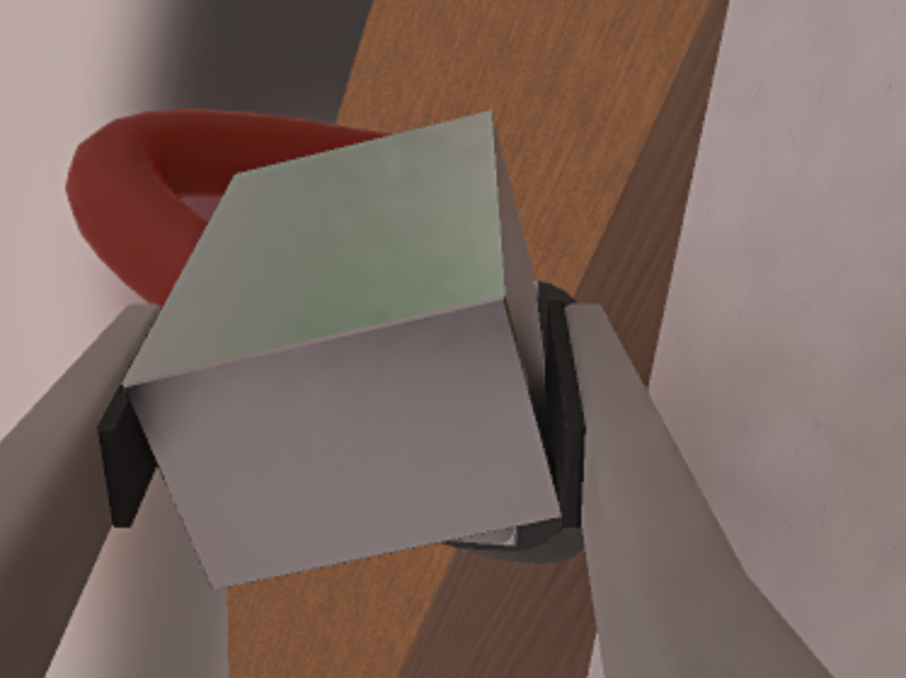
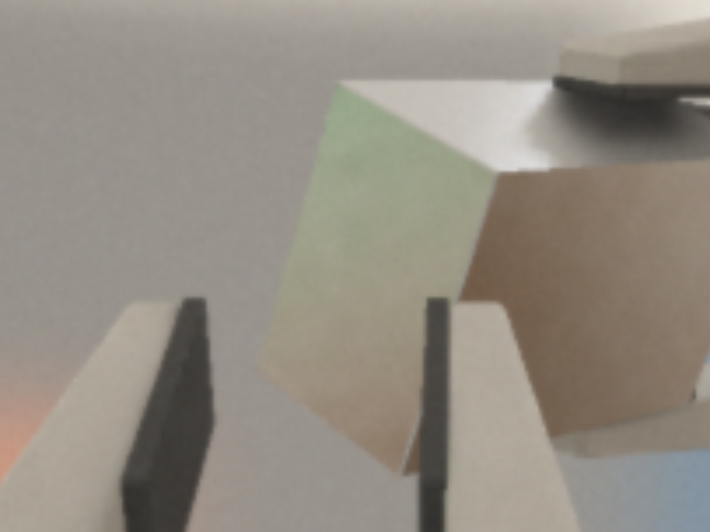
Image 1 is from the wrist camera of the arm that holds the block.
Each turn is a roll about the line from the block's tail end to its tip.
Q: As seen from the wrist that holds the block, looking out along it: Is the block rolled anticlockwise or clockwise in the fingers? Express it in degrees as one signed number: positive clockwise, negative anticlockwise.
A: -14.5

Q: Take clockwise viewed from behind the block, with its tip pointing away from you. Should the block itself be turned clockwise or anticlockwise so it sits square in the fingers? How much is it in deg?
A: 14.5 degrees clockwise

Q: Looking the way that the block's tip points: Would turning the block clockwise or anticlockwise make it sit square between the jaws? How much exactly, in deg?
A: 14.5 degrees clockwise

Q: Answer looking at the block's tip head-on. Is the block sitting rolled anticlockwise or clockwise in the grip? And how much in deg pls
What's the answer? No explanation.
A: 14.5 degrees clockwise
